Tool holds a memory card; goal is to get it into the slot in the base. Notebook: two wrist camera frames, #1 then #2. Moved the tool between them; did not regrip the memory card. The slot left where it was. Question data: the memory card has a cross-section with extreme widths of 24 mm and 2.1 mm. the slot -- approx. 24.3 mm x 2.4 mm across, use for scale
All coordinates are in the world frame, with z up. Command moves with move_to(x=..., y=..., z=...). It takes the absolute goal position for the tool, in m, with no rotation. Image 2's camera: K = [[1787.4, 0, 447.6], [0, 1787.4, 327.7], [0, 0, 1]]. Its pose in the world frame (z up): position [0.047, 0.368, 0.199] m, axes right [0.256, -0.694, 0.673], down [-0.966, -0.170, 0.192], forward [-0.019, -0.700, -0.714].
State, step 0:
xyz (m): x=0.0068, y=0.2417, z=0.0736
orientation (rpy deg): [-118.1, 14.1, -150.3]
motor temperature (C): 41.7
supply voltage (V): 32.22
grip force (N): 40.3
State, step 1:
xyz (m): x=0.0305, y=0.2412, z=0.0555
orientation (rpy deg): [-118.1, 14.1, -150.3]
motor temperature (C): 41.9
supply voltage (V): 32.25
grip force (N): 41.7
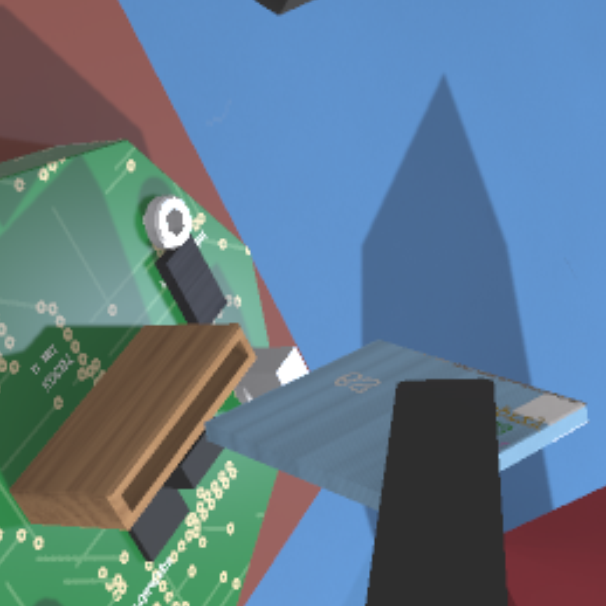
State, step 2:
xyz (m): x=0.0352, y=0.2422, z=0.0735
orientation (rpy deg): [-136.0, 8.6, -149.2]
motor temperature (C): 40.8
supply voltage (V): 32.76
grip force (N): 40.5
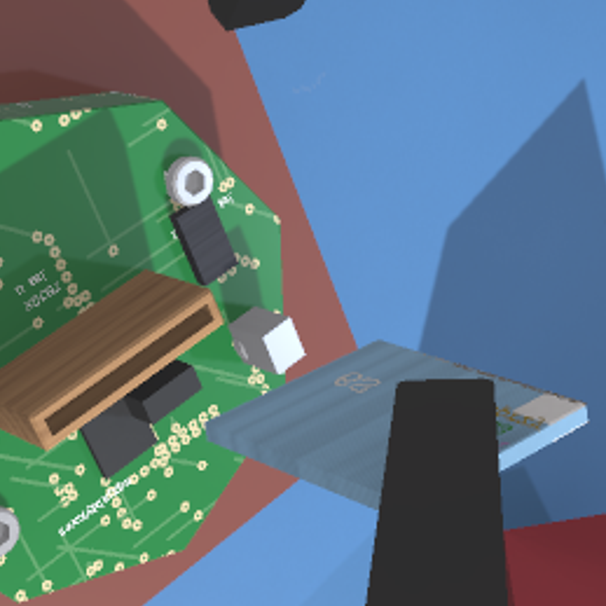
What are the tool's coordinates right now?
x=0.0352, y=0.2422, z=0.0735

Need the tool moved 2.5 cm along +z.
move_to(x=0.0352, y=0.2422, z=0.0985)
